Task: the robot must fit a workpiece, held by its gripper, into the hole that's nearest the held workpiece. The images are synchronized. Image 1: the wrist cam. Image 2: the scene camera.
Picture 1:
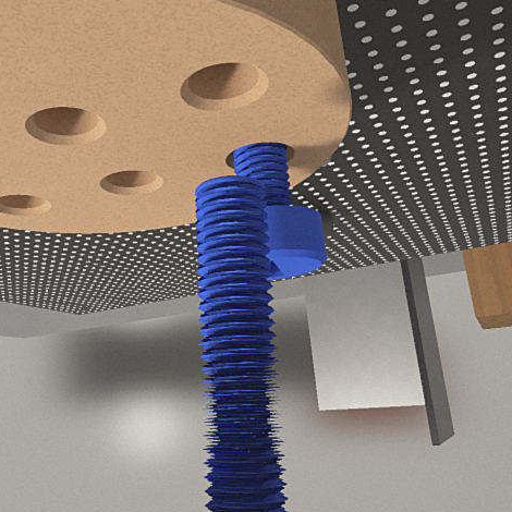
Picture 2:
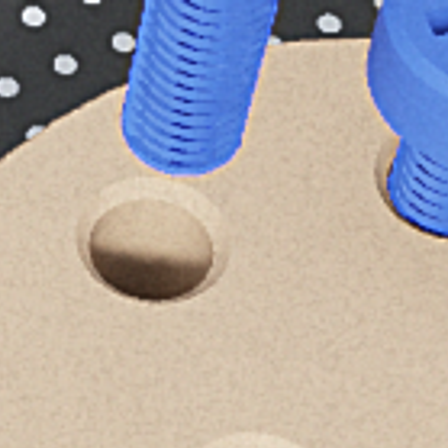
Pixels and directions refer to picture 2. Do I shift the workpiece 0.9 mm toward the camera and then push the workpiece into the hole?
Not yet. That move goes the wrong way. Swing the workpiece's back end 2° away from the camera, pivoting on its tip. Shift the workpiece 0.9 mm away from the camera. Then push it straight in.
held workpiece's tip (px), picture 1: (229, 188)
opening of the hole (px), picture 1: (224, 88)
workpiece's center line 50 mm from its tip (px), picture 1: (242, 425)
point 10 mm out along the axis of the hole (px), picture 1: (227, 127)
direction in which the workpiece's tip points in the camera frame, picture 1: [-0.02, -0.96, 0.27]
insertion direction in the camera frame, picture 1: [-0.06, -0.96, 0.27]
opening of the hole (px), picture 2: (153, 240)
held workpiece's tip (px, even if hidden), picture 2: (181, 127)
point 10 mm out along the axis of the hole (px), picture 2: (164, 193)
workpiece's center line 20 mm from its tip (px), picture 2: (204, 30)
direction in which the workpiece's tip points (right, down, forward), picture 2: [-0.02, 0.42, 0.91]
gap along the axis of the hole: 24.8 mm
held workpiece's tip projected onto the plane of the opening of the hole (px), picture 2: (153, 245)
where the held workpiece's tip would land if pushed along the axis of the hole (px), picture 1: (220, 89)
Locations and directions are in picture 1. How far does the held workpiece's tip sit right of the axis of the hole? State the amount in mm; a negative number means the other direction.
-0.9
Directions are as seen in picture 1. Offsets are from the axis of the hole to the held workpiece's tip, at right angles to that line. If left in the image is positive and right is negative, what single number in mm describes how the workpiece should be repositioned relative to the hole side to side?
-0.9 mm
